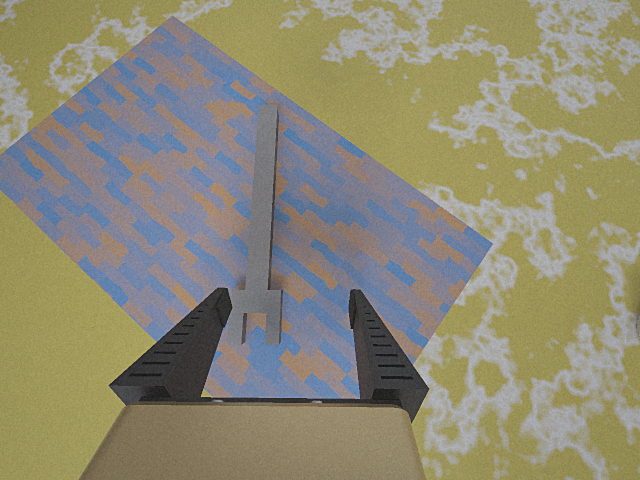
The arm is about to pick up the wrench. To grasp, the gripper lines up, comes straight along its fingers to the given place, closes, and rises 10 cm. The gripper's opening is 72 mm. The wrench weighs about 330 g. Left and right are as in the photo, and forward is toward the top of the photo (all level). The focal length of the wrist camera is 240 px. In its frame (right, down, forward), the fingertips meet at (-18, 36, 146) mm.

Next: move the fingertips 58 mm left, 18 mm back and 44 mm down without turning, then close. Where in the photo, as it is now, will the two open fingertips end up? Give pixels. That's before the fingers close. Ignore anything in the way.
(172, 321) and (267, 322)

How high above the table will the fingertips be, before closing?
7 mm

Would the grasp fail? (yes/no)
yes
